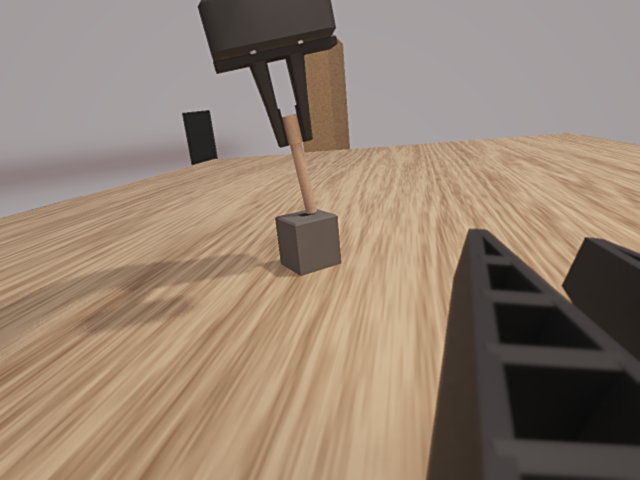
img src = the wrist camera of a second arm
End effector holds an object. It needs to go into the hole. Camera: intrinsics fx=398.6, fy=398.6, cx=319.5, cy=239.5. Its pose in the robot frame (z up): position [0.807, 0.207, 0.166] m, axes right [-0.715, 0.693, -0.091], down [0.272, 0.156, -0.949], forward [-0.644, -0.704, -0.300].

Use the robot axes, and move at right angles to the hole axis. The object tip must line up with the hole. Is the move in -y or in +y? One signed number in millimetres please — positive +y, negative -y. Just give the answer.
-4
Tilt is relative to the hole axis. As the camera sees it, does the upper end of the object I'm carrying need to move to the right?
Yes
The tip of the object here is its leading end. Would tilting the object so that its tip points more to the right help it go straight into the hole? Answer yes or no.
no
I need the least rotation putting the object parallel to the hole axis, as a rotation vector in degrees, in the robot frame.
[-4, -6, 0]
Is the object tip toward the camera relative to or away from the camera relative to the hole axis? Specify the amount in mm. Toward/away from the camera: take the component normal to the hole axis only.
Can't tell exactly from this view: somewhere between 9 mm toward and 6 mm away. A closer look or another angle would help.
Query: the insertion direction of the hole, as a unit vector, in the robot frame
[0.00, 0.00, -1.00]
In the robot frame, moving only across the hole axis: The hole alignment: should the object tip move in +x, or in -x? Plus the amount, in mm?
+x, 5 mm
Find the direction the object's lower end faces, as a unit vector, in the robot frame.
[-0.11, 0.07, -0.99]
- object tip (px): [311, 211]
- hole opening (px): [304, 214]
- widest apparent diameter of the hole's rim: 13 px
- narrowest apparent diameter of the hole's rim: 3 px
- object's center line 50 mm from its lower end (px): [297, 154]
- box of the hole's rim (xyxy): [298, 212, 311, 216]
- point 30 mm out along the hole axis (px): [301, 179]
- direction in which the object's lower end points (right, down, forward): [0.22, 0.92, 0.32]
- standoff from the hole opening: 2 mm
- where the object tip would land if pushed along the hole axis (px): [311, 213]
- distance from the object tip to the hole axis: 6 mm
